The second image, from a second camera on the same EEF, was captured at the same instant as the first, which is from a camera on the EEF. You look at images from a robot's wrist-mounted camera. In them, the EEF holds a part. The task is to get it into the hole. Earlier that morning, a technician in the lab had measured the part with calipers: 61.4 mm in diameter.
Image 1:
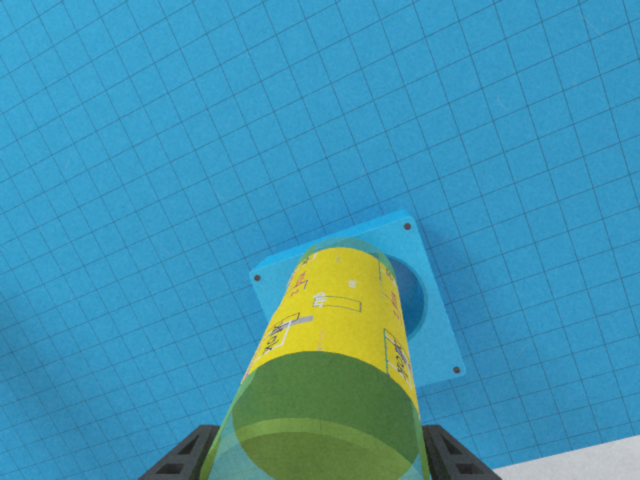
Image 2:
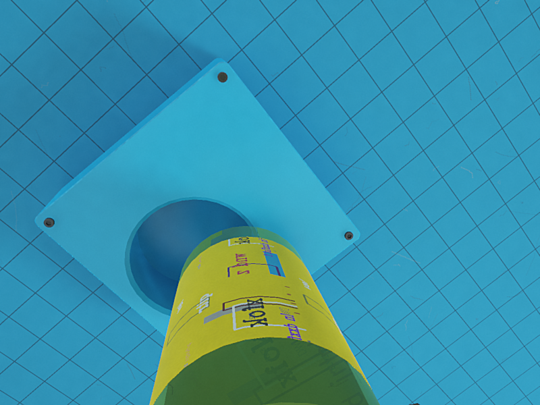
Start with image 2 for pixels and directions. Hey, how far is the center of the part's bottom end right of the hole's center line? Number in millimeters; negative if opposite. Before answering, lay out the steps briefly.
Leading end at [244, 286], hole at [195, 261]
Gap along the axis ≈ 10.5 mm
Pushed straight in, it lands at [242, 276]
Its miss has a component of 45.1 px right
Scale that way ≈ 2.04 px/mm
Offset = 45.1 / 2.04 = 22.1 mm
Answer: 22.1
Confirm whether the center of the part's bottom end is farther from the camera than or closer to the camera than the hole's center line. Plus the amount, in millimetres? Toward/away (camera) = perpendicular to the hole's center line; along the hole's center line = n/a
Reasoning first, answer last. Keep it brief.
Image 2: leading end at [244, 286], hole at [195, 261]
Image 1: leading end at [344, 283], hole at [374, 303]
Let g be the gap along the axis, d the offset away from image 2's camera, and s the offset to the right in image 2
s ≈ 22.2 mm
In image 2 it looks 12.4 mm out along the axis: 0.46 g + 0.88 d - 0.1 s = 12.4
In image 1 it looks -12.8 mm out along the axis: 0.37 g - 0.88 d - 0.32 s = -12.8
Solving: g = 10.8 mm, d = 11.0 mm
Answer: Farther, 11.0 mm
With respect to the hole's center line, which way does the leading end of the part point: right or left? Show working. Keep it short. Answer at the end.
Leading end at [244, 286]
50 mm back along its center line: [251, 339]
If it were straight, that would be at [256, 355]
The difference has a component of 4.7 px left
At about 2.68 px/mm, that's 4.7 / 2.68 = 1.8 mm
Its tail end leans asin(1.8 / 50) = 2° that way, so its leading end points right
Answer: Right
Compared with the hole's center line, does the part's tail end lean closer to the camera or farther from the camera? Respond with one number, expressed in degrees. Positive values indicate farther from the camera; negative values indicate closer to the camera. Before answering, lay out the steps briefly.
If it were straight, the part would be seen about 31° from end-on
It's seen about 23° from end-on
Its tail end leans 31 - 23 = 8° closer to the camera, so its leading end points farther from the camera
Answer: -8
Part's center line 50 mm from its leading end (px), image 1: [337, 331]
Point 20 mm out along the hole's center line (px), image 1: [375, 316]
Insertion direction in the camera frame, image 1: [0.13, -0.19, 0.97]
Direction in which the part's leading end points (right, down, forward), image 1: [0.13, -0.34, 0.93]
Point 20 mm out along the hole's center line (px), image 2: [195, 282]
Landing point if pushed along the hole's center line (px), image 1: [345, 278]
